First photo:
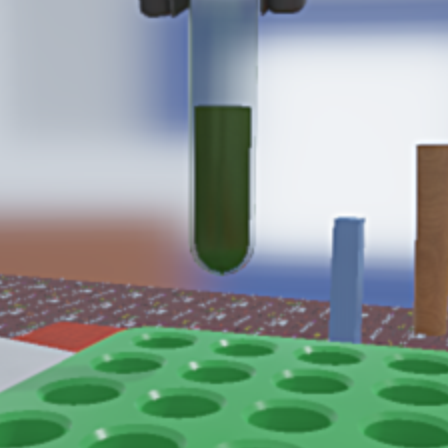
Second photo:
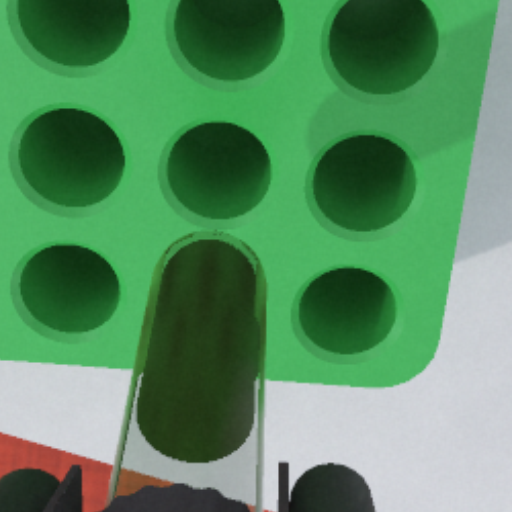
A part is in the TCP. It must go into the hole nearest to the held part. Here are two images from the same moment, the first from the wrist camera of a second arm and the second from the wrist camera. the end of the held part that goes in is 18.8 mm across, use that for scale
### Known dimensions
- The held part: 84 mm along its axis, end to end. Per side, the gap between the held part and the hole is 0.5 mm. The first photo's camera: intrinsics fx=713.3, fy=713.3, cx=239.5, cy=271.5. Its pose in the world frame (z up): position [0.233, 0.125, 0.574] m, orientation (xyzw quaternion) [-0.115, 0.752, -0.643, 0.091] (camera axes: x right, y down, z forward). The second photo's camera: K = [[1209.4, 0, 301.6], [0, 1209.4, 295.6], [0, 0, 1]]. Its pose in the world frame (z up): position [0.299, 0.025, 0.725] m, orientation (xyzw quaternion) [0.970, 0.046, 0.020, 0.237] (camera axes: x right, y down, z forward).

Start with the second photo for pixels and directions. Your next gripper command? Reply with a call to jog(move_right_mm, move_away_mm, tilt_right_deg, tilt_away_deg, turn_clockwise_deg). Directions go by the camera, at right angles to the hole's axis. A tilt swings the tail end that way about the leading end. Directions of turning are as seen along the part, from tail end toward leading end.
jog(-0.5, -5.1, 0, 0, 0)
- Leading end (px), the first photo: (221, 274)
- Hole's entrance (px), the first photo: (216, 371)
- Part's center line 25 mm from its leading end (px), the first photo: (222, 186)
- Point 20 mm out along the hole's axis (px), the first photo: (217, 302)
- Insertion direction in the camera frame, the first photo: [-0.01, 0.99, 0.16]
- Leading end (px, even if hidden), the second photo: (211, 262)
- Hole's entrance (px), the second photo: (218, 174)
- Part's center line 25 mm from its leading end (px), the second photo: (203, 335)
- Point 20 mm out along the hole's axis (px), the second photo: (213, 218)
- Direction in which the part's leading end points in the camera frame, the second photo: [-0.02, -0.46, 0.89]
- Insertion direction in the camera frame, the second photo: [-0.02, -0.46, 0.89]
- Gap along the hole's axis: 27.1 mm
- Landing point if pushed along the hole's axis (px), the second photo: (218, 200)
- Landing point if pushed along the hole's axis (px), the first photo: (221, 366)
